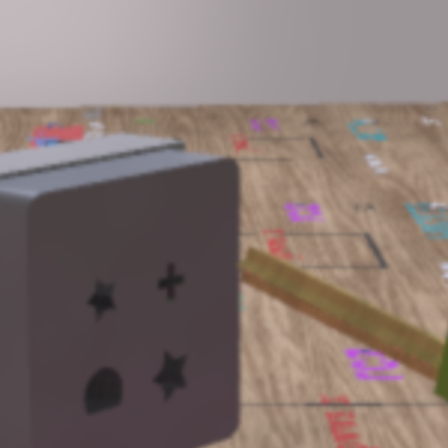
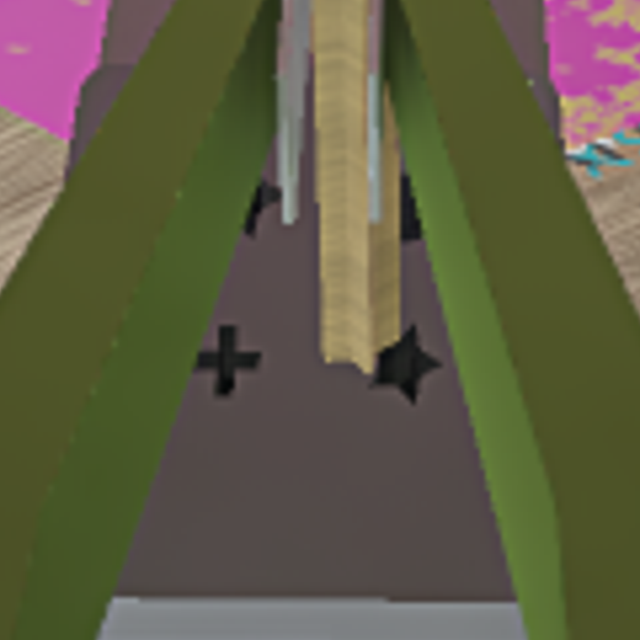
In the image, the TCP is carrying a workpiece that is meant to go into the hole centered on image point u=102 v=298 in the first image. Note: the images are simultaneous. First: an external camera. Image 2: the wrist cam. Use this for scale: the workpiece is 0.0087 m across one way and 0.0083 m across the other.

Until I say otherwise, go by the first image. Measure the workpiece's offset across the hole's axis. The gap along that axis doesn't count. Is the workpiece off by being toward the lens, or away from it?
Away from the lens, 2.3 mm.

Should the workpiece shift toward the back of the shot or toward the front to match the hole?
Toward the front

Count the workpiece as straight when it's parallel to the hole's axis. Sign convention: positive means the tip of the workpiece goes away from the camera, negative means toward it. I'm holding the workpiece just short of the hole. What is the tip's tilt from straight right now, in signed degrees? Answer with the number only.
-7

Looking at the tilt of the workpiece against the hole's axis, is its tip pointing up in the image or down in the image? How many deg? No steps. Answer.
Up, 15°
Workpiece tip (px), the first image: x=248, y=262
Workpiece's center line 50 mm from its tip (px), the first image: x=431, y=355
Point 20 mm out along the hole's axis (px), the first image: x=166, y=311
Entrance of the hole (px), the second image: x=402, y=363
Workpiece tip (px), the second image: x=358, y=341
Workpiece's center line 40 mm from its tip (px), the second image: x=352, y=70
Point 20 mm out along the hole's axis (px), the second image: x=408, y=298
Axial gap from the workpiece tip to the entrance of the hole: 38.9 mm
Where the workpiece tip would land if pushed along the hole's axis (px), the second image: x=353, y=467
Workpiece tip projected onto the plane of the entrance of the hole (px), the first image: x=120, y=240
